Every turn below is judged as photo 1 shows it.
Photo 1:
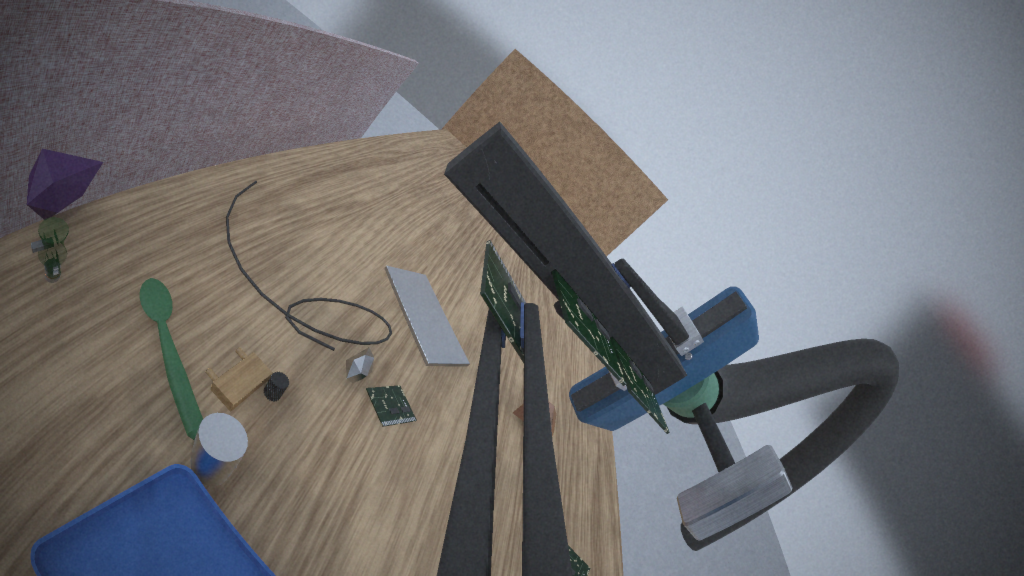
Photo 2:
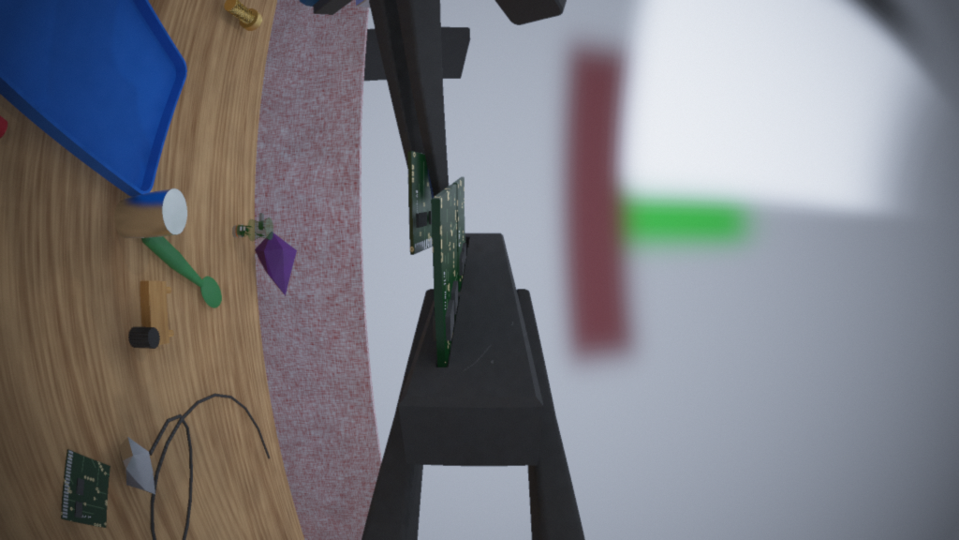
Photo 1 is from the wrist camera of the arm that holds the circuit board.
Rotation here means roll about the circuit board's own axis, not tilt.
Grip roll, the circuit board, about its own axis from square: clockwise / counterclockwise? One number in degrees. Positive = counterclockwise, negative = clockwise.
27
